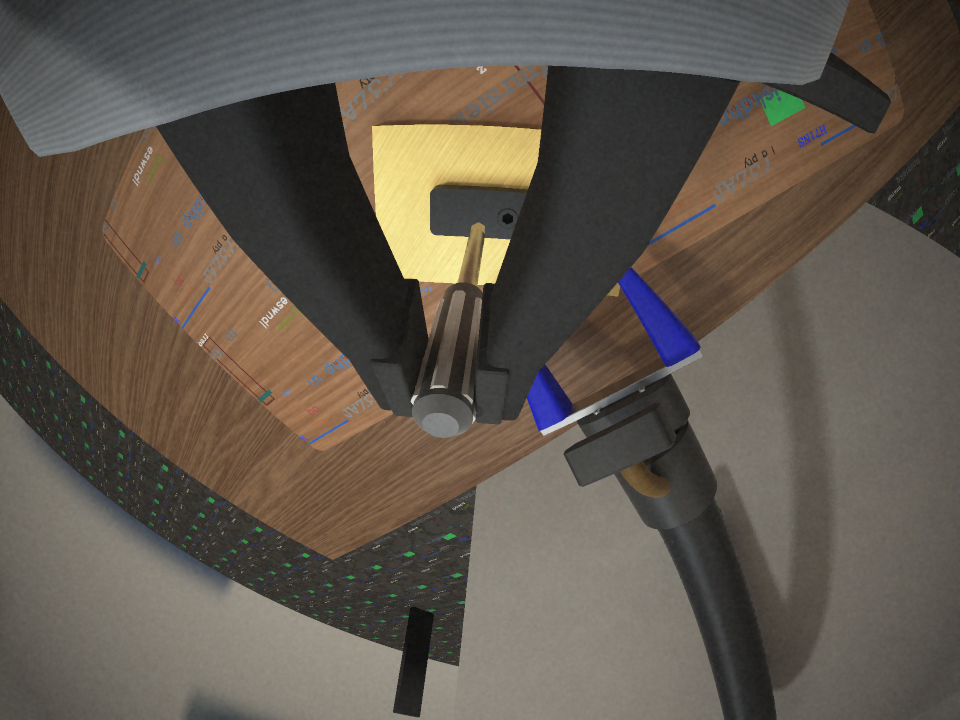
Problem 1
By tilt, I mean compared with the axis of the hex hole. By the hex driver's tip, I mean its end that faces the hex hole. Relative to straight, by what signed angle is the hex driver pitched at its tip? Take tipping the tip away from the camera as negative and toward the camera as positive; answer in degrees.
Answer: +2°

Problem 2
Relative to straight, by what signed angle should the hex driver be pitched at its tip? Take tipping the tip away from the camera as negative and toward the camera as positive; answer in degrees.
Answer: -2°

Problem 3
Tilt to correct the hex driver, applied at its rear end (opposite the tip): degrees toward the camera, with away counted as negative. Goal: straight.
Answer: 2°

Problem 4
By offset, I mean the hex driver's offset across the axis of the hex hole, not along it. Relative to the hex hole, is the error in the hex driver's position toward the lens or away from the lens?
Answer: Toward the lens

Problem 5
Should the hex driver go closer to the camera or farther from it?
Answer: Farther

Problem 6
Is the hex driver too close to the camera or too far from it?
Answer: Too close

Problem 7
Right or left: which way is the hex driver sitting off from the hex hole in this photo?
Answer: left

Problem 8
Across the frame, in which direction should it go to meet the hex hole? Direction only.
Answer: right

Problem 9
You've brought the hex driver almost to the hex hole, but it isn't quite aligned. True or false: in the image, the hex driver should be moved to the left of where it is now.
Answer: False
